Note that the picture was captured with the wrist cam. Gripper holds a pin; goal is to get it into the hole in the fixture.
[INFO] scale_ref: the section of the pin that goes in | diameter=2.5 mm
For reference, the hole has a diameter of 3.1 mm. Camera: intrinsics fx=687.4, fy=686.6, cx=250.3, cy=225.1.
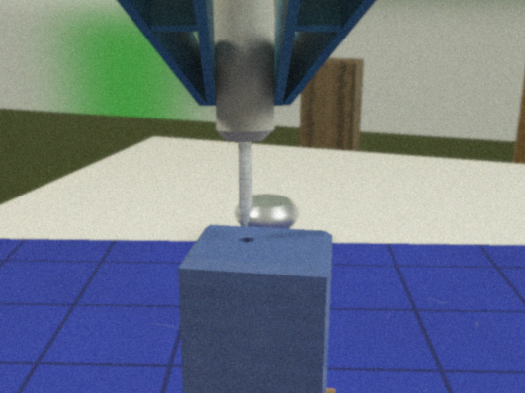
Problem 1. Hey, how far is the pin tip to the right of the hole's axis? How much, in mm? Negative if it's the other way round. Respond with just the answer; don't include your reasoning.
0.0

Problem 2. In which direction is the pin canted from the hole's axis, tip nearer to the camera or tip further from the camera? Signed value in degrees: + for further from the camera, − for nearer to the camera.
-6.4

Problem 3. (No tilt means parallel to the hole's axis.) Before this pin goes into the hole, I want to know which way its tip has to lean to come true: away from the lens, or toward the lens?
Away from the lens

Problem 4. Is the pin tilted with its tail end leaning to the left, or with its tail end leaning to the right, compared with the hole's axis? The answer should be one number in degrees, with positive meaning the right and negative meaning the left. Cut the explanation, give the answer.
-0.5

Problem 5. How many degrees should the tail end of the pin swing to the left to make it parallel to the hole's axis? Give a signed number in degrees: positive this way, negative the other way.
-0.5

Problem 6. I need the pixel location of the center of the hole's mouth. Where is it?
[246, 238]

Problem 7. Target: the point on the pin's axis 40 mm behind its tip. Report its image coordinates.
[243, 7]

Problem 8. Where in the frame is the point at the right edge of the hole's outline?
[254, 238]

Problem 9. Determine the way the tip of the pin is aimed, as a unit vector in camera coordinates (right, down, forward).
[0.01, 0.97, 0.22]

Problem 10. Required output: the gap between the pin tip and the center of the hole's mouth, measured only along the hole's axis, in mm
2.3 mm

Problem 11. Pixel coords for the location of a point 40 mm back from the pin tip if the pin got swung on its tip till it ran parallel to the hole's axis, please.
[245, 6]

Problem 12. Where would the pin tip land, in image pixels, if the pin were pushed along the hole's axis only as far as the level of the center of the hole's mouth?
[246, 238]

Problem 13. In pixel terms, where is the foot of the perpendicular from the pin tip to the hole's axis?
[246, 227]
